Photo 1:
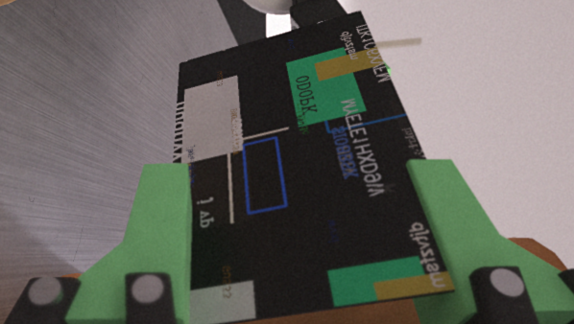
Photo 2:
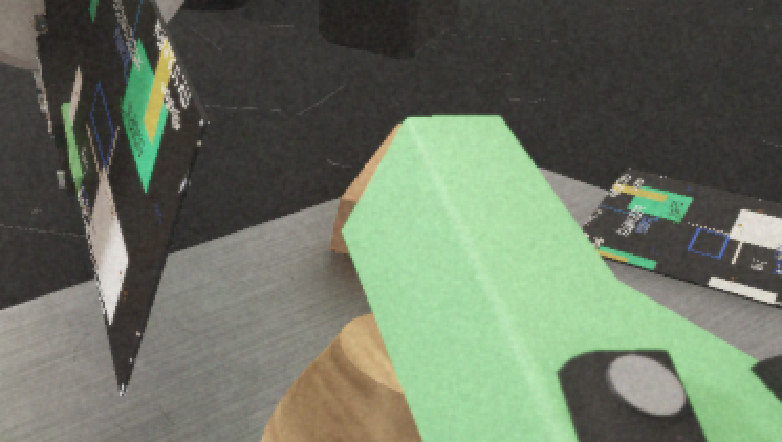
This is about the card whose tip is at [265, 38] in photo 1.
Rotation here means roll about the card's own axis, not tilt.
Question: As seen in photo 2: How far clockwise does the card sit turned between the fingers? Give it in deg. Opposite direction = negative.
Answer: 17
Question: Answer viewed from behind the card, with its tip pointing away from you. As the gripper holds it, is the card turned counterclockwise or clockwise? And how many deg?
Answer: 17° counterclockwise
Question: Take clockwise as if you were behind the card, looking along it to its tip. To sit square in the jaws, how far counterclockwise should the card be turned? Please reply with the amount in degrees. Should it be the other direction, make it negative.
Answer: -17
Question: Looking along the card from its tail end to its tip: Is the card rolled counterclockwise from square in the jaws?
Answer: Yes
